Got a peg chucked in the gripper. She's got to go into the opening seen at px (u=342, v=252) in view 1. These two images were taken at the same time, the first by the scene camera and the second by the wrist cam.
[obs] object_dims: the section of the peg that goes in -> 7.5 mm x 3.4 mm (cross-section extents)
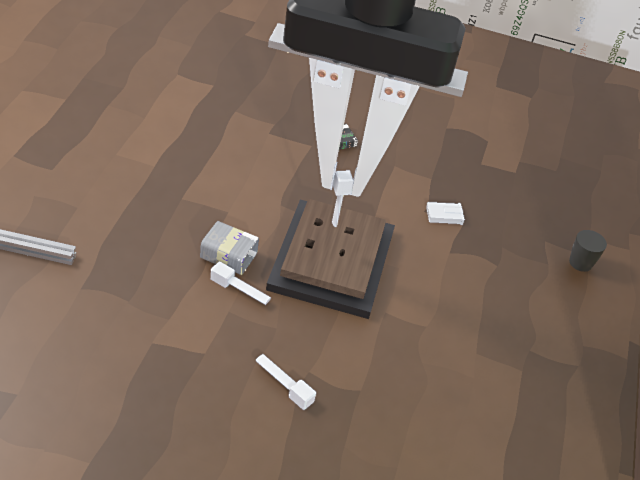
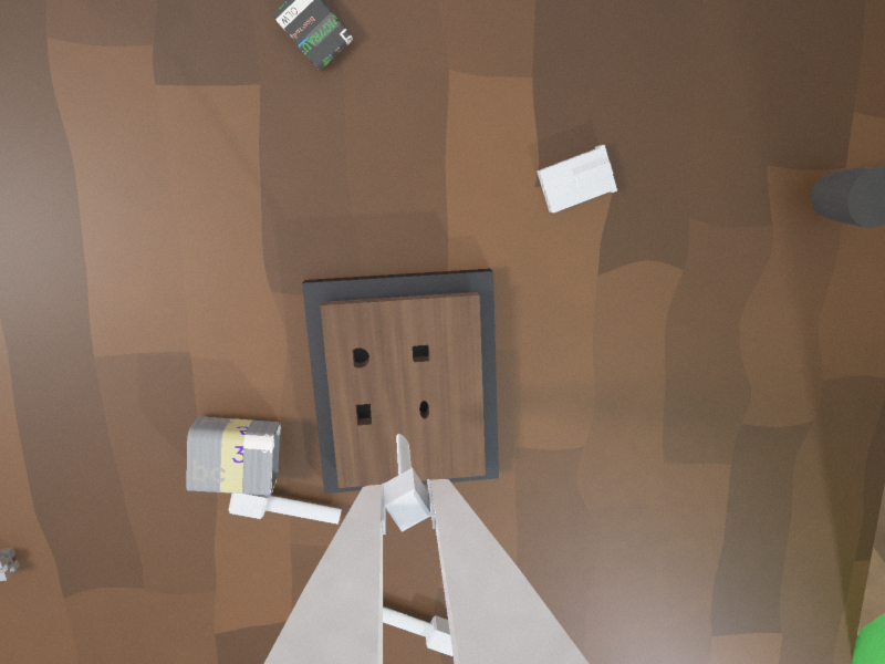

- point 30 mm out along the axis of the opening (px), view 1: (348, 224)
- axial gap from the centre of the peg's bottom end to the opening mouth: 28.6 mm
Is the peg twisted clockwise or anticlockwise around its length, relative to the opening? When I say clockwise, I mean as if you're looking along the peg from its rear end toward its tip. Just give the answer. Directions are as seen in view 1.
anticlockwise
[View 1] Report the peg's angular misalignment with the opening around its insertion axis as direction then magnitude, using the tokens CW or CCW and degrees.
CCW 27
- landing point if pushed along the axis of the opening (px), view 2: (400, 413)
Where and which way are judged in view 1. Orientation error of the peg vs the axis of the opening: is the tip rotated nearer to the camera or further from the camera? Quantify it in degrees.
1 deg further
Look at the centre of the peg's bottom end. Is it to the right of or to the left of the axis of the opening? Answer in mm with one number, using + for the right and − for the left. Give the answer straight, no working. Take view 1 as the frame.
-10.0
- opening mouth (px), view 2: (424, 409)
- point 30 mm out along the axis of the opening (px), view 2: (429, 439)
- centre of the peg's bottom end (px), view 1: (334, 223)
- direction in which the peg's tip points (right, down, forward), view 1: [-0.13, 0.68, 0.73]
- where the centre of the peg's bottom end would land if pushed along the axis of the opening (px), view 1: (329, 249)
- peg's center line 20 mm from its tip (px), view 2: (404, 467)
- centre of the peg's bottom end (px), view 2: (402, 442)
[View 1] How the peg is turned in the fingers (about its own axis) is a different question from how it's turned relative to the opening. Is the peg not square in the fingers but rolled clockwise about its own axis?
no
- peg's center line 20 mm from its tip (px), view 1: (338, 204)
